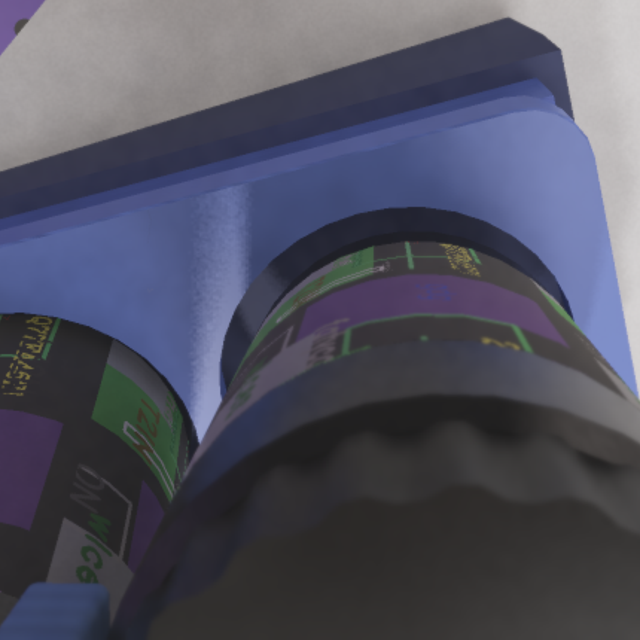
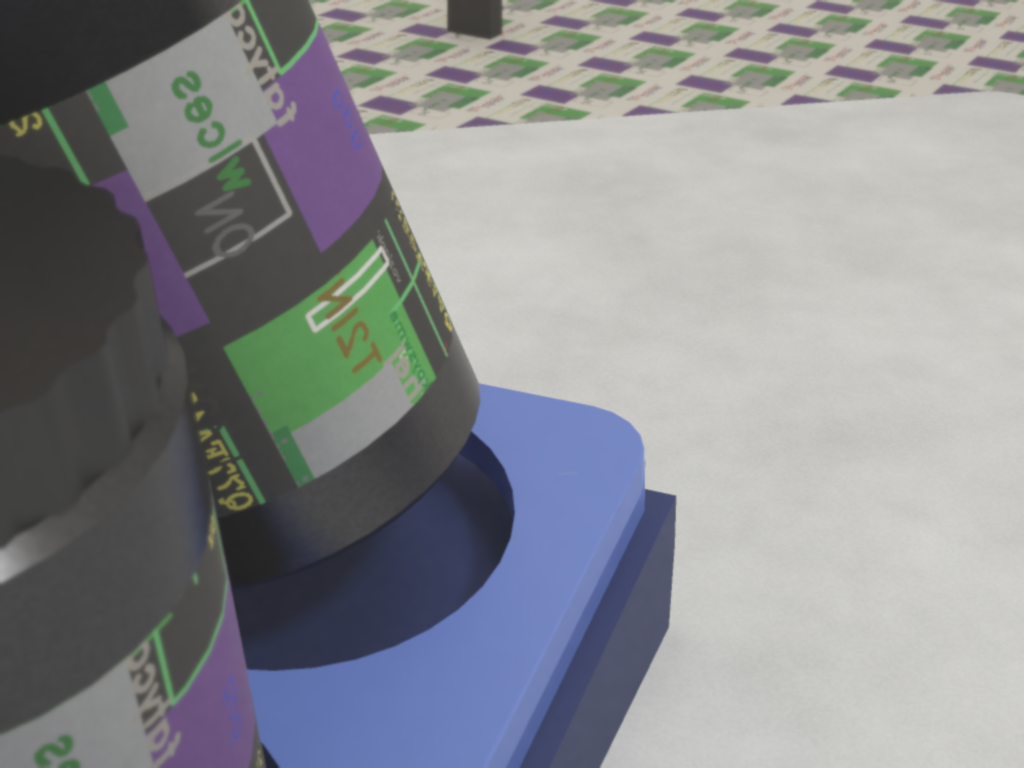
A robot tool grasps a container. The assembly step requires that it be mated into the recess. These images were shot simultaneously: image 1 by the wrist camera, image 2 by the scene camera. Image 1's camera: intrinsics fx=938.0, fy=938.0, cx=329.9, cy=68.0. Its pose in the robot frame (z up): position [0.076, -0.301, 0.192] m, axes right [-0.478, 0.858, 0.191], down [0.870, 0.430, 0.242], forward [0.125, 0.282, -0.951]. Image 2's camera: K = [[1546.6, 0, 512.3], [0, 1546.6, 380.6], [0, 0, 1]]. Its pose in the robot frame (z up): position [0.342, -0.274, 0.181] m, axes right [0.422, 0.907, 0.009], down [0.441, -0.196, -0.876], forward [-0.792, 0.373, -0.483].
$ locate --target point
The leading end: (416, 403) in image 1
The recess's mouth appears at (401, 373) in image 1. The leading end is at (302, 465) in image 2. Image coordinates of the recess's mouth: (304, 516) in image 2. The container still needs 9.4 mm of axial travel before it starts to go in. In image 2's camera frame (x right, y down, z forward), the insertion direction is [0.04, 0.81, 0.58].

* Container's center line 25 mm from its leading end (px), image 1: (422, 459)
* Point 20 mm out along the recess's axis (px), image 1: (418, 444)
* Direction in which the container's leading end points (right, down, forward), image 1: [0.05, 0.02, 1.00]
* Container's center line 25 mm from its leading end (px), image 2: (233, 335)
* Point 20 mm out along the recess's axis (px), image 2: (289, 416)
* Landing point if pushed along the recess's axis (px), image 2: (309, 511)
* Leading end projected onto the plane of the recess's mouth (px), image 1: (408, 372)
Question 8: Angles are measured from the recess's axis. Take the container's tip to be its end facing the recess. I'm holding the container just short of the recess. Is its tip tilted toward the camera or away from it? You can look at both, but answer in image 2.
Toward the camera.
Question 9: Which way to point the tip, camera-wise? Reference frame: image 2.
Away from the camera.
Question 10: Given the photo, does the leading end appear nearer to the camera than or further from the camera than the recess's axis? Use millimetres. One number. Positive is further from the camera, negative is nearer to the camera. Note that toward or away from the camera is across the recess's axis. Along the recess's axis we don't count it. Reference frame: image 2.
1
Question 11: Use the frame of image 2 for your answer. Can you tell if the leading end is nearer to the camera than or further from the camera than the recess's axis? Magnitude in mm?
Further, 1 mm
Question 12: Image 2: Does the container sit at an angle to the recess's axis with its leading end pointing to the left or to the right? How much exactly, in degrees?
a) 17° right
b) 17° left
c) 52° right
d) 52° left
a
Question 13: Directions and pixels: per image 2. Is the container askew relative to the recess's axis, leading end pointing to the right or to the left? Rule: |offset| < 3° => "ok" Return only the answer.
Right
